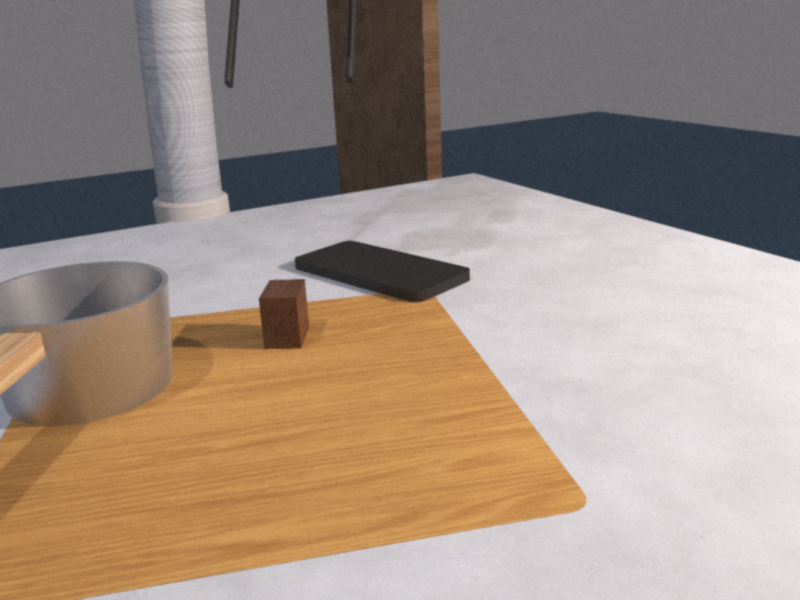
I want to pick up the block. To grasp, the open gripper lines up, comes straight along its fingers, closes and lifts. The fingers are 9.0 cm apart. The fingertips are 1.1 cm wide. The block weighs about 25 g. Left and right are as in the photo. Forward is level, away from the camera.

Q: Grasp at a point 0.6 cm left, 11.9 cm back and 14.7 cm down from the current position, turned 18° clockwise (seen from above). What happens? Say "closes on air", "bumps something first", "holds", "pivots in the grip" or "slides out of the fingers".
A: slides out of the fingers
